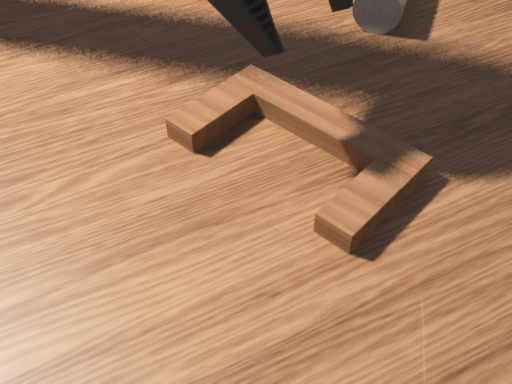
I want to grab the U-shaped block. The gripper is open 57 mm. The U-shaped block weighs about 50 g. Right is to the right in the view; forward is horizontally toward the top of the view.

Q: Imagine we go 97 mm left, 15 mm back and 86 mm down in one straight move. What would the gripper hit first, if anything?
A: The U-shaped block
